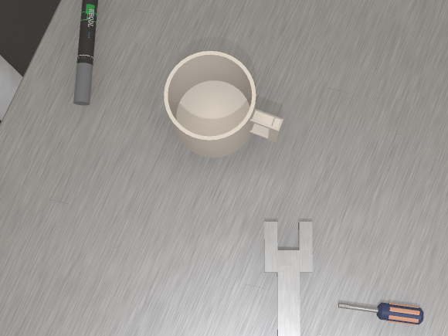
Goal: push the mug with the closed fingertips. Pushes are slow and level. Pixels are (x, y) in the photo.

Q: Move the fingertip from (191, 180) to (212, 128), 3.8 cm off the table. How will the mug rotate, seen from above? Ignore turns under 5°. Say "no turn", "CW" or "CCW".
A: no turn
